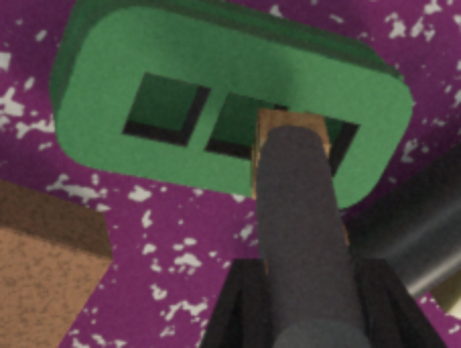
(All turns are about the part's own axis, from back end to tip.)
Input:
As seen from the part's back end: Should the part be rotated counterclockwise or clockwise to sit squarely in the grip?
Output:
counterclockwise
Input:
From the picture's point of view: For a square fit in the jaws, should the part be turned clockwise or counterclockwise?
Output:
counterclockwise
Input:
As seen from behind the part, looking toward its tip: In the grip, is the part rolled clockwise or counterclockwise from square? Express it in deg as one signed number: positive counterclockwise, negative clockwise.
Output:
-6
